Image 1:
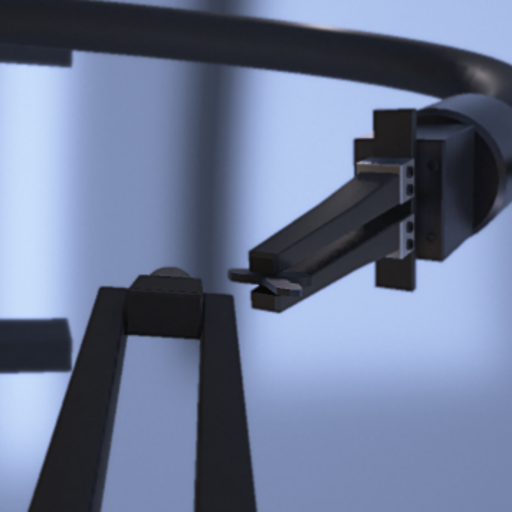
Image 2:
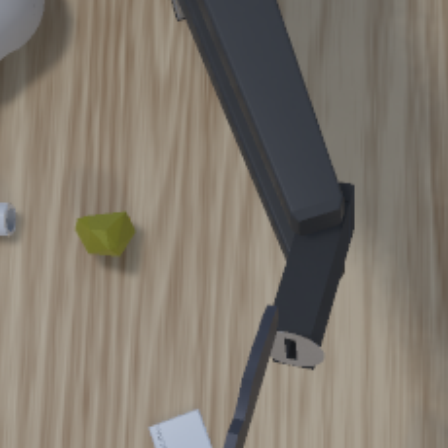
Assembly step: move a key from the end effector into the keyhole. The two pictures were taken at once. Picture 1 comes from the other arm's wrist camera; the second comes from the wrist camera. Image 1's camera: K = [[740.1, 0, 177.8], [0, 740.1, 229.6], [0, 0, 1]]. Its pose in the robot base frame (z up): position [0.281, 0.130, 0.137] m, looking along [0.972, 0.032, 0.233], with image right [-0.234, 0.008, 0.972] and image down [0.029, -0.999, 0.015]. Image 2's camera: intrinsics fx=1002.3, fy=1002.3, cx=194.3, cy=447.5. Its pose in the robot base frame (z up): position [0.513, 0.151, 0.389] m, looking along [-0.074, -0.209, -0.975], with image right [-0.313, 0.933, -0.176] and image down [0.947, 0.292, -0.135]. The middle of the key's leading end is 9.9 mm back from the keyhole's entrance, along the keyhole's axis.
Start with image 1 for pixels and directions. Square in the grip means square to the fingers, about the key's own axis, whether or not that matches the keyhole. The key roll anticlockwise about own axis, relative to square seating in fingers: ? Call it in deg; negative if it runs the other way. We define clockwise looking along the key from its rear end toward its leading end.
+8
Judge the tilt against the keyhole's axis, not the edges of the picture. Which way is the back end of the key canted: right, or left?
It's canted left.
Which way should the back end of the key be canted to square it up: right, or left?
It should be canted right.
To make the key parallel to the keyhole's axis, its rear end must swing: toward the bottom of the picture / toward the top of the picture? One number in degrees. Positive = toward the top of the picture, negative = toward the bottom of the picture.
0
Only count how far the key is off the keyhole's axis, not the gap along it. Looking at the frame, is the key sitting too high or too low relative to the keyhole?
Too low
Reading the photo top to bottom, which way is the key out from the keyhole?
Toward the bottom
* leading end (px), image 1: [294, 293]
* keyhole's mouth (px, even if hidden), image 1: [169, 294]
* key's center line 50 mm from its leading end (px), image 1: [266, 275]
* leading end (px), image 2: [273, 308]
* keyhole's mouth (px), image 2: [291, 349]
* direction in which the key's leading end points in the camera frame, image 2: [0.28, -0.92, 0.28]
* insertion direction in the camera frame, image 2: [0.29, -0.90, 0.33]
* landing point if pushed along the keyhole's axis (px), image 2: [287, 262]
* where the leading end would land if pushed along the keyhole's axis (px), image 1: [299, 297]
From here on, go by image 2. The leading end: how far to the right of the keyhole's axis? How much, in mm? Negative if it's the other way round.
-6
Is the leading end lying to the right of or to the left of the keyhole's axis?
left
